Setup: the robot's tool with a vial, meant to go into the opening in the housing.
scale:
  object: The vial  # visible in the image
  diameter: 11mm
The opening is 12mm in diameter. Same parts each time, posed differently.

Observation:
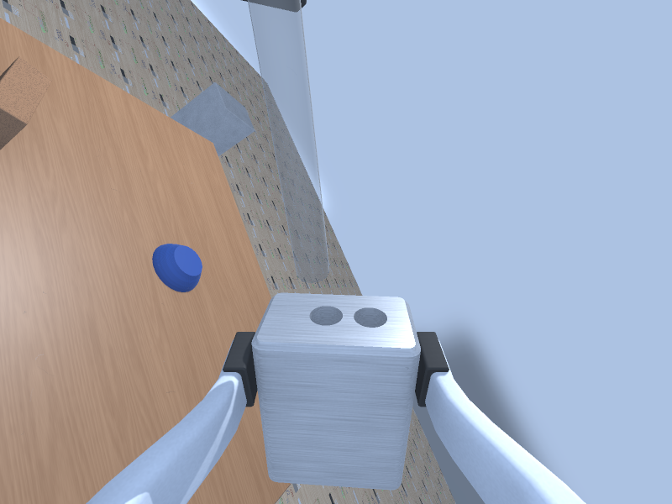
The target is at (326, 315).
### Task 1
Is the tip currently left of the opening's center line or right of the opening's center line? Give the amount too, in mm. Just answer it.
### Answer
4.2 mm left
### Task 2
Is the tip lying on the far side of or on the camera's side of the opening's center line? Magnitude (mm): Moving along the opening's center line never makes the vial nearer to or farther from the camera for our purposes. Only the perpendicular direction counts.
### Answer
1.6 mm to the camera's side
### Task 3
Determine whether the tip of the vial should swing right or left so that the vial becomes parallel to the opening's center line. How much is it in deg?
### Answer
5° left
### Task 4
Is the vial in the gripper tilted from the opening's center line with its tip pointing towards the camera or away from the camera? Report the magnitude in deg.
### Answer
9° away
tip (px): (313, 273)
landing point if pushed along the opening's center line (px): (314, 318)

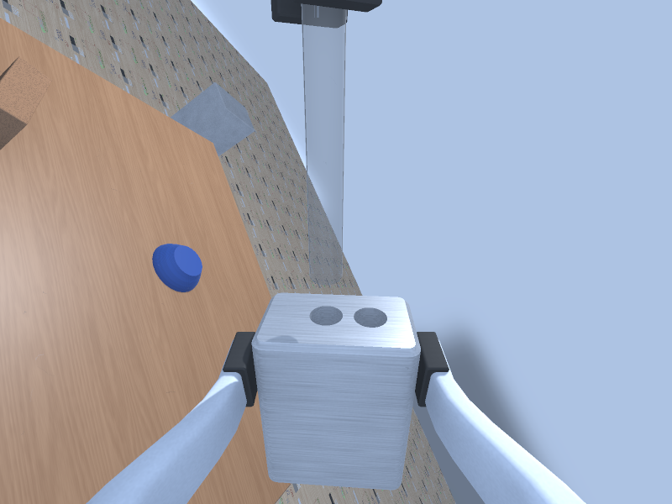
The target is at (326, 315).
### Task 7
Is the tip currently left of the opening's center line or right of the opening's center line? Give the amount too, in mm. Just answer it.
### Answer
0.0 mm
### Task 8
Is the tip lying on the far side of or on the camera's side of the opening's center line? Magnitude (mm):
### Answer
0.0 mm
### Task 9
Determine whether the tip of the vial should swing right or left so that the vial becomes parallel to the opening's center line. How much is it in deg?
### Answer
0°
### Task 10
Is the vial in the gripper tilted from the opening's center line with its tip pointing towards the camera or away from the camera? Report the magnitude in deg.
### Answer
0°
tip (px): (325, 277)
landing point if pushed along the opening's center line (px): (326, 315)

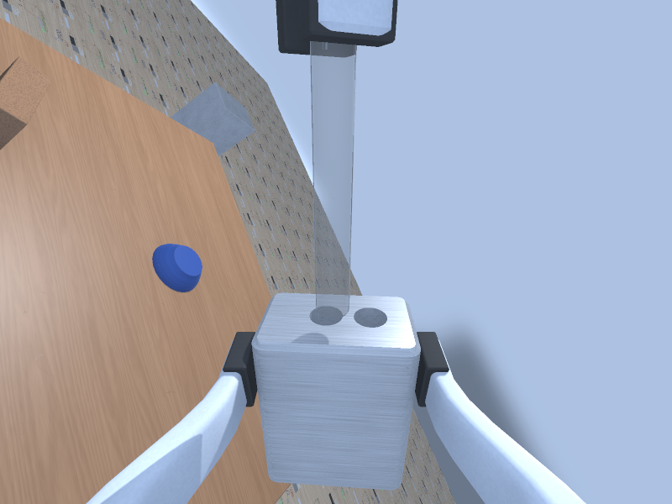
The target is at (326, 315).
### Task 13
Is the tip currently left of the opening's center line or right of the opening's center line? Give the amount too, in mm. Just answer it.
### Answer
2.2 mm right
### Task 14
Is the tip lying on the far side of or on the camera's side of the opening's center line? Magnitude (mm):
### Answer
7.2 mm to the camera's side
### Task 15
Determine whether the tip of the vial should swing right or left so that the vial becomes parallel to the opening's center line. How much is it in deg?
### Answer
0°
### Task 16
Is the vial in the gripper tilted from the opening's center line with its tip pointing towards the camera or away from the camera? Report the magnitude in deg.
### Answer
0°
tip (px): (332, 310)
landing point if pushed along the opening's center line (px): (332, 327)

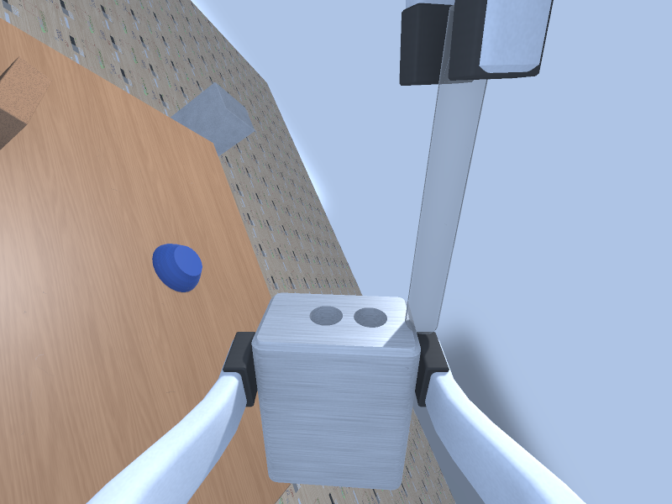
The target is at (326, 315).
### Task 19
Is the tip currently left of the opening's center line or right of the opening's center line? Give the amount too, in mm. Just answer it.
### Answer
33.1 mm right
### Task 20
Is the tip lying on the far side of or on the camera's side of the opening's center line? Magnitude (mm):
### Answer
0.9 mm to the camera's side
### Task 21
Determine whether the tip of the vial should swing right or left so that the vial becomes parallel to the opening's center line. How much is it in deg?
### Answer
1° right
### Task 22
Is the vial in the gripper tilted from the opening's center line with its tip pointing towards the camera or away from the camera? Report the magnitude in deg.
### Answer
2° away
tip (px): (420, 324)
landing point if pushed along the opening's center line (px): (420, 325)

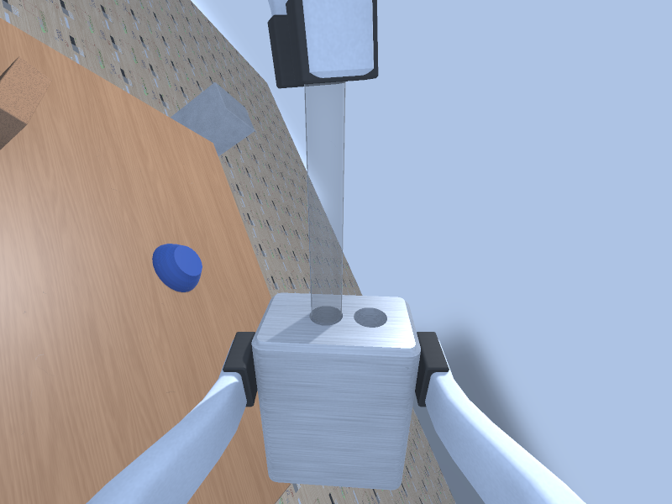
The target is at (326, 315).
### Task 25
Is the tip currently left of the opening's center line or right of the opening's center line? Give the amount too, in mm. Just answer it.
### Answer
0.1 mm right
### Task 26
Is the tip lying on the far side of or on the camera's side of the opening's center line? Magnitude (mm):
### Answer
0.1 mm to the far side
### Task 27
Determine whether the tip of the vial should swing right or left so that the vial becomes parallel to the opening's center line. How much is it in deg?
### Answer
0°
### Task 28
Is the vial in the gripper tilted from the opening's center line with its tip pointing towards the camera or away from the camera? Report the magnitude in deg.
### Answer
0°
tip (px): (326, 314)
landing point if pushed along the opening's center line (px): (326, 315)

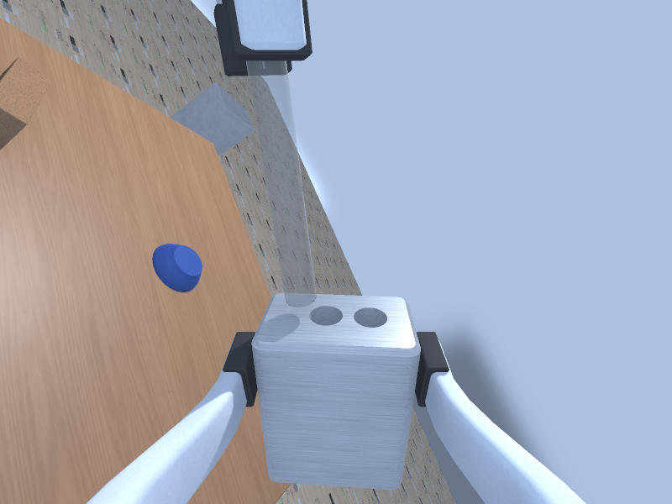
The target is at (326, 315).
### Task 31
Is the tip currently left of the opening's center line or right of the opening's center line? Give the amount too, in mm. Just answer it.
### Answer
8.7 mm left
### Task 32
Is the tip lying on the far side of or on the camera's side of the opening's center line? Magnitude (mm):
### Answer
1.9 mm to the far side
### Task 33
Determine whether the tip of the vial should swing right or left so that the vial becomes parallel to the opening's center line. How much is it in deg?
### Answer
5° left
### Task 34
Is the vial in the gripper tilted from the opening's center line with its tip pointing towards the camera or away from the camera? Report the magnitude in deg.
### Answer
5° towards
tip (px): (301, 300)
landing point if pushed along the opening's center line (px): (301, 313)

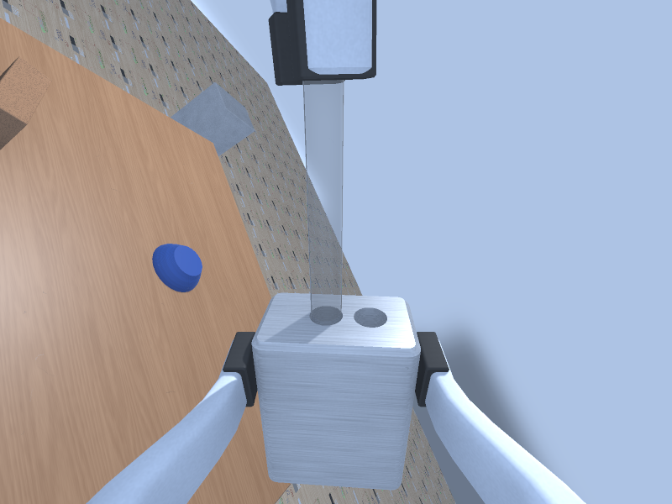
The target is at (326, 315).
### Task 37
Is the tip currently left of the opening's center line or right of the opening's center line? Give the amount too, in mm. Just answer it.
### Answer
0.1 mm right
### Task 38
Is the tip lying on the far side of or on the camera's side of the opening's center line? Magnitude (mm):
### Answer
0.4 mm to the far side
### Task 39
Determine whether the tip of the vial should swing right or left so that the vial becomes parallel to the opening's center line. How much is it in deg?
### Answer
0°
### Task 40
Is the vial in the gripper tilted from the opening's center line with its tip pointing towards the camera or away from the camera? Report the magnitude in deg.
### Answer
1° towards
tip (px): (326, 313)
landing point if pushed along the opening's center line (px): (326, 314)

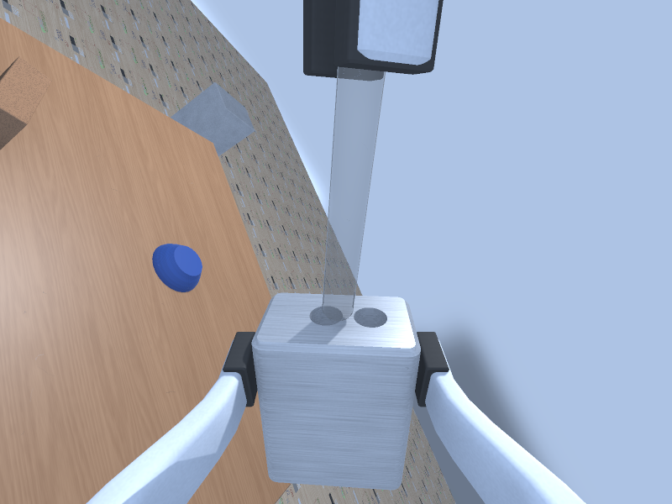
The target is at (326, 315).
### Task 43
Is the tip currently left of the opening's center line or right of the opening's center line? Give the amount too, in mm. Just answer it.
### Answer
4.0 mm right
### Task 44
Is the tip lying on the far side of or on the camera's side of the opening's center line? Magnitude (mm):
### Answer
0.8 mm to the camera's side
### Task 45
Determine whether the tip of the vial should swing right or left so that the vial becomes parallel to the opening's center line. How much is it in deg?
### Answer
4° right
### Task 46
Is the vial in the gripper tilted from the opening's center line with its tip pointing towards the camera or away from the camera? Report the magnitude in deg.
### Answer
9° away
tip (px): (337, 310)
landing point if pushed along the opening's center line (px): (337, 316)
